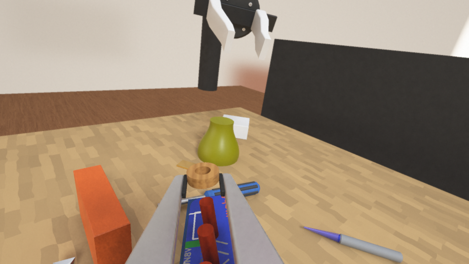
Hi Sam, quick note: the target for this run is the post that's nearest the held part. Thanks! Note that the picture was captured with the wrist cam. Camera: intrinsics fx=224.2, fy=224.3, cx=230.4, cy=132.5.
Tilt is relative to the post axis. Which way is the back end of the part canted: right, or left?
It's canted right.
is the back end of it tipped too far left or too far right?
right
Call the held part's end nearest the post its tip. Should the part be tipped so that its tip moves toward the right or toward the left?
Its tip should move toward the right.
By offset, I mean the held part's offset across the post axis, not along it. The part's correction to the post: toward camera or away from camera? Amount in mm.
Toward camera, 1.9 mm.
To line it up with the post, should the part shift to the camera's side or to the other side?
the camera's side
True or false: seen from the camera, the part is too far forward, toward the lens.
False
